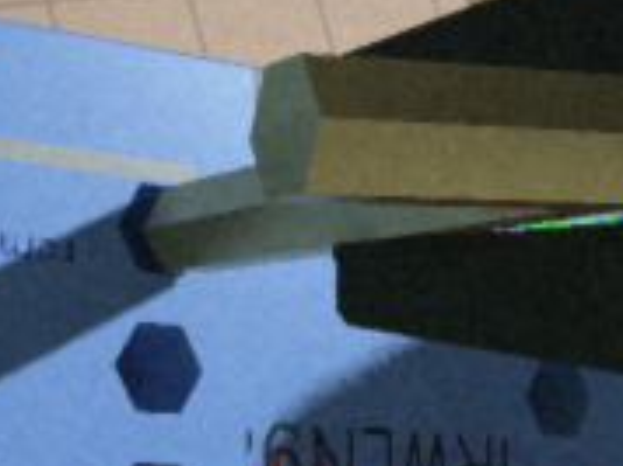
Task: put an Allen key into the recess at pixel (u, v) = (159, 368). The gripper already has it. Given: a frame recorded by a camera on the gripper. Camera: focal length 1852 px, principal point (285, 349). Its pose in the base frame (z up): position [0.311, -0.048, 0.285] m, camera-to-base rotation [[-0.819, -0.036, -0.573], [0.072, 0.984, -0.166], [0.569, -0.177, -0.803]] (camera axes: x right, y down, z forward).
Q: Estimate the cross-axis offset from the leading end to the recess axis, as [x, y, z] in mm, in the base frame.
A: [1.8, 12.7, -1.3]
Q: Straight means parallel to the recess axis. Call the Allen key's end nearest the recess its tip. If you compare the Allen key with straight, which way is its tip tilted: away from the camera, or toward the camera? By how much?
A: Away from the camera, 8 degrees
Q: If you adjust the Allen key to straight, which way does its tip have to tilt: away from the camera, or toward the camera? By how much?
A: Toward the camera, 8 degrees
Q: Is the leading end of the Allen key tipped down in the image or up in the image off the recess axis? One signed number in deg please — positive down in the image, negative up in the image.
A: -1
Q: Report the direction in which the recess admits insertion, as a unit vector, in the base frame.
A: [0.00, -0.10, -0.99]
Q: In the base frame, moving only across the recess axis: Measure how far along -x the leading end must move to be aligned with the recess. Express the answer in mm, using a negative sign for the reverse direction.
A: -1.8
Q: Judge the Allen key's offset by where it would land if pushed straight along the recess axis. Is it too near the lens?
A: No
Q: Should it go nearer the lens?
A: Yes
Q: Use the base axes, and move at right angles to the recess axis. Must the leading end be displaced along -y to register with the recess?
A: no
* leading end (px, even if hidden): (184, 230)
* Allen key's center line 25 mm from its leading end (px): (309, 205)
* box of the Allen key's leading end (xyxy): [148, 194, 219, 267]
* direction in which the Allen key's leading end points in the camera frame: [-0.45, 0.02, 0.89]
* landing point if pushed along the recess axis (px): (174, 233)
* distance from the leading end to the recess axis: 12.9 mm
